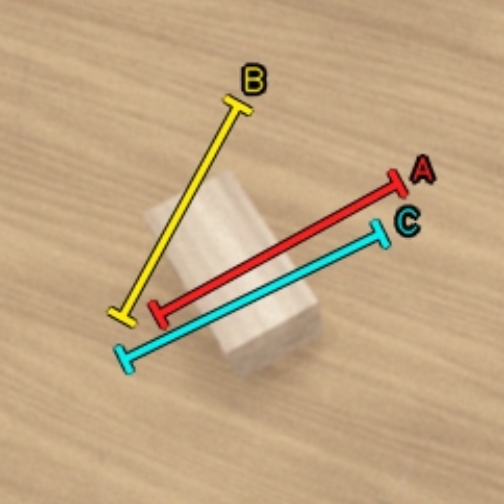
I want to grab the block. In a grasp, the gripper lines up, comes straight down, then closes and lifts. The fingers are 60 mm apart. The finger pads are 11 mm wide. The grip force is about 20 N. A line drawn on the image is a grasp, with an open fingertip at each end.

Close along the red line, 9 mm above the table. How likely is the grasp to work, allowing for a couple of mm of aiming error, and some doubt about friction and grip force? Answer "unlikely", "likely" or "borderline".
likely
